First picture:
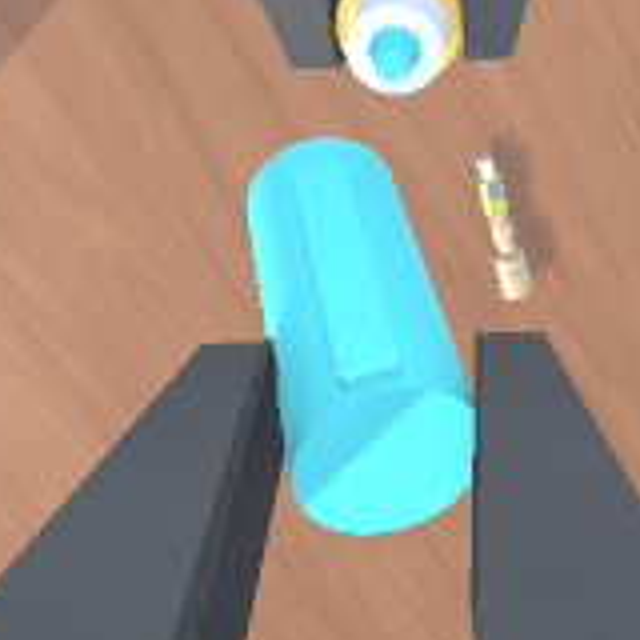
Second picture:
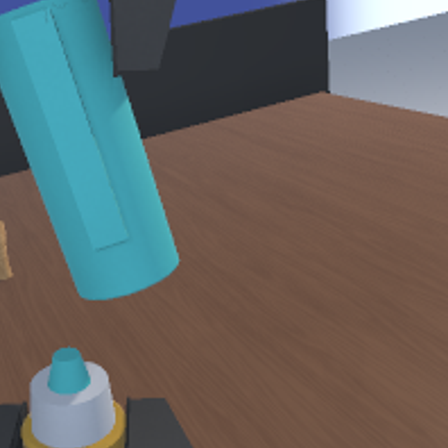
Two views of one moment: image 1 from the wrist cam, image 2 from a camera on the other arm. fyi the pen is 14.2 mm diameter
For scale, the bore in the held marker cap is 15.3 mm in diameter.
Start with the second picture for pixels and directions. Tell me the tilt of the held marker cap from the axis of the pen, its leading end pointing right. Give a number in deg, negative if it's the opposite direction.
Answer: 15

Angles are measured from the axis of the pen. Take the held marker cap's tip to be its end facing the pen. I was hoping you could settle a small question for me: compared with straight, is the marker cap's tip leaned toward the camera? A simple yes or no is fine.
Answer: Yes

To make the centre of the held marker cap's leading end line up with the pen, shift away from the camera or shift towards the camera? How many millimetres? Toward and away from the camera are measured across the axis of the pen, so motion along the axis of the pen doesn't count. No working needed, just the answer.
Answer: 14.6 mm towards

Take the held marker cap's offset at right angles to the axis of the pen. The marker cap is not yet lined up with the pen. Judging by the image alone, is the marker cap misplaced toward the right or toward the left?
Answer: Toward the right

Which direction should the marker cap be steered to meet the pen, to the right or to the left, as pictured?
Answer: It should be steered to the left.
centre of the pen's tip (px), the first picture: [391, 66]
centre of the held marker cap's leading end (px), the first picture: [321, 199]
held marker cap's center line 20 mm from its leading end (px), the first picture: [346, 294]
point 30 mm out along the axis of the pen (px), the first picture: [368, 179]
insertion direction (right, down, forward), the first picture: [-0.02, -0.44, 0.90]
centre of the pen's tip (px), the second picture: [66, 354]
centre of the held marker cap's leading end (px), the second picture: [129, 276]
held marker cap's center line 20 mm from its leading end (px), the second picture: [91, 169]
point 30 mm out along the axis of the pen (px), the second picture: [45, 172]
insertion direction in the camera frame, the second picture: [0.04, 0.90, 0.43]
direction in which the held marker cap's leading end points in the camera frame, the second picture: [0.30, 0.90, 0.32]
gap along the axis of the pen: 6.0 mm
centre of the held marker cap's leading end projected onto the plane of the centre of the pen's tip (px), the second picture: [130, 305]
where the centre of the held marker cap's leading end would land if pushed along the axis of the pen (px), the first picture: [327, 177]
